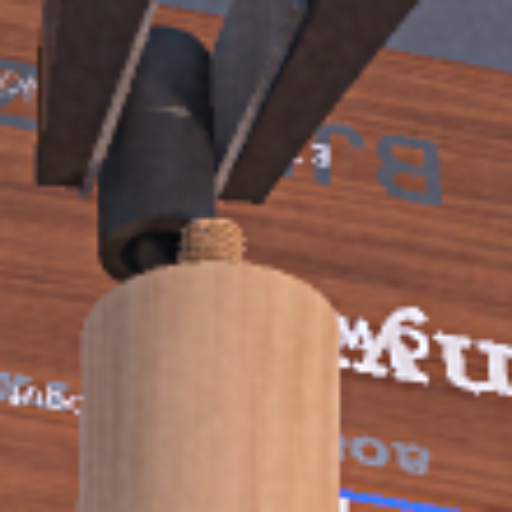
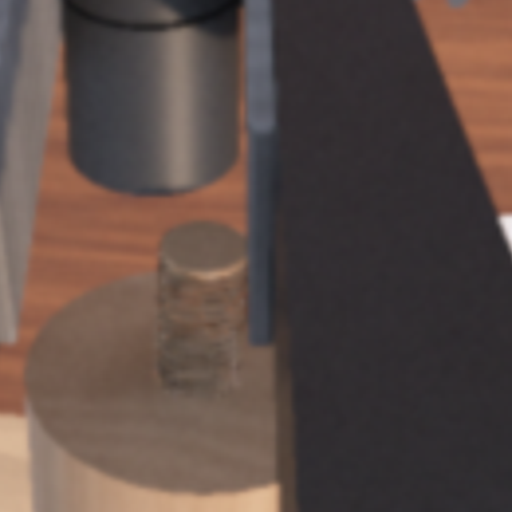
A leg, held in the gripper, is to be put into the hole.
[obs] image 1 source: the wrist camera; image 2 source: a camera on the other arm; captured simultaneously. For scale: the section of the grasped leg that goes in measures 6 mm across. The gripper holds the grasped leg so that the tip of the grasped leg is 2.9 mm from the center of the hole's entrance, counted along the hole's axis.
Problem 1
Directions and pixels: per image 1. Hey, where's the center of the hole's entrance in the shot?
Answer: (158, 254)
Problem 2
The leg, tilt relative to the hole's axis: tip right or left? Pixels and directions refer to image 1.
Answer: Right
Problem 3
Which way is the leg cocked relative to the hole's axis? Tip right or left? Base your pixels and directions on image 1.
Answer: Right
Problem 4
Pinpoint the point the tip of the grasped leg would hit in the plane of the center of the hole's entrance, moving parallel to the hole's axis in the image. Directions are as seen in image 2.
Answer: (204, 210)
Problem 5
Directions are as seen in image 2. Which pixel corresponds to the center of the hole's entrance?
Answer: (154, 147)
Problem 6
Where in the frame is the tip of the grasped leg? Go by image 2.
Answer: (204, 245)
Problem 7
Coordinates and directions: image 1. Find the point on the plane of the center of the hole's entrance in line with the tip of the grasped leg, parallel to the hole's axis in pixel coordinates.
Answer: (210, 211)
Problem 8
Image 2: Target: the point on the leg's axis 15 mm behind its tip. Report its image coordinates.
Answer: (195, 408)
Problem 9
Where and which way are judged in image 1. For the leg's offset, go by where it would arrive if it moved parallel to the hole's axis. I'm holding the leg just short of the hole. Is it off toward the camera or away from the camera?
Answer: It's off toward the camera.
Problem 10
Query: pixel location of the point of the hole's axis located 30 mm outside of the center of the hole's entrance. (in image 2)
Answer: (160, 454)
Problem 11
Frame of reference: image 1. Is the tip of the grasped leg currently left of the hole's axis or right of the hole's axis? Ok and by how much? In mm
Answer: 5.2 mm right
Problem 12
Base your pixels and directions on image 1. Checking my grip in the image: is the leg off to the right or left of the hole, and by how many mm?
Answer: Right, 5.2 mm
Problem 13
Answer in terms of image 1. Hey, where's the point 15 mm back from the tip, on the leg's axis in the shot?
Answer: (209, 371)
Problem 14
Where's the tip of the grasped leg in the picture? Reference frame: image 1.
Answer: (211, 236)
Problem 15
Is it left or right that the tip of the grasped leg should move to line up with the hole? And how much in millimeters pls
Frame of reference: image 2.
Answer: 3.2 mm left
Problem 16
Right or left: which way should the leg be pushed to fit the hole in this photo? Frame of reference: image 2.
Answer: It should be pushed to the left.
